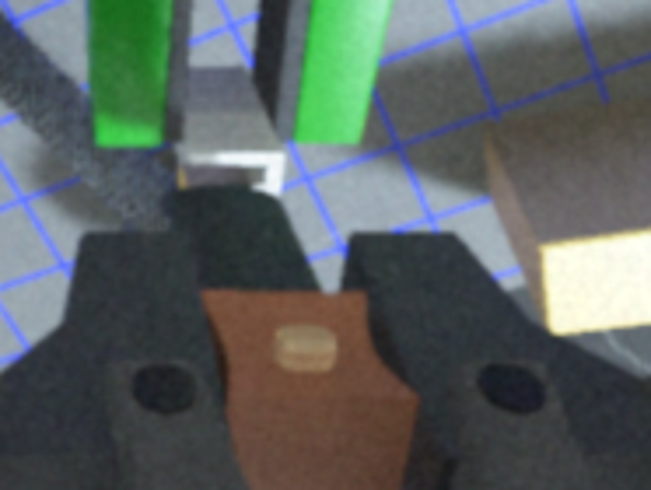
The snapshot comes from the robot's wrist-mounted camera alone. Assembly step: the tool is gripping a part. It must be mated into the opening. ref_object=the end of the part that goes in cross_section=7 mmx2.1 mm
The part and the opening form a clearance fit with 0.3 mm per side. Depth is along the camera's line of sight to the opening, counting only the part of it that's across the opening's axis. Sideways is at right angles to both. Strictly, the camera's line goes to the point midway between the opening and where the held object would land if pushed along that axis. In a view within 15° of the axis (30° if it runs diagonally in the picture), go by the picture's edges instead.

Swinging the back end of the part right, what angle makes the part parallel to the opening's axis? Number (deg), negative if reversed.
-1
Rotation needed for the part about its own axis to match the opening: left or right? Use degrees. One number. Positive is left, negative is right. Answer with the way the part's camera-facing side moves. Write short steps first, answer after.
Across its tip, its midline runs from (178, 170) to (240, 171)
Matched to the opening, that would run from (178, 171) to (240, 170)
So it's rolled about 2° right
Answer: 2
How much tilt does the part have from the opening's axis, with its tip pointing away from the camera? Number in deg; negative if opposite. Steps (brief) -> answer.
If it were straight, the part would be seen about 33° from end-on
It's seen about 30° from end-on
Its back end leans 33 - 30 = 3° toward the camera, so its tip points away from the camera
Answer: 3
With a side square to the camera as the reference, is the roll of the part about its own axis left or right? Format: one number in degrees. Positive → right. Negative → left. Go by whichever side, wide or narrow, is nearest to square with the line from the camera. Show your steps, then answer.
Across its tip, its midline runs from (178, 170) to (240, 171)
Square to the camera, that would run from (180, 181) to (239, 160)
So it's rolled about 23° right
Answer: 23
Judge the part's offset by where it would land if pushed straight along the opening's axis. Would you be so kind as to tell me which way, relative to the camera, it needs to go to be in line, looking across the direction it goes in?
Away from the camera
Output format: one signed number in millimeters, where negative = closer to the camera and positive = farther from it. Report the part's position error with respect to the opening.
-3.3
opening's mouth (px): (235, 175)
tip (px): (209, 170)
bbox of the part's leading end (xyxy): [178, 162, 241, 179]
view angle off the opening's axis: 33 degrees
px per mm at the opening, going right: 8.8
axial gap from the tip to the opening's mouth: 2.7 mm
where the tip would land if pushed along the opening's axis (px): (206, 158)
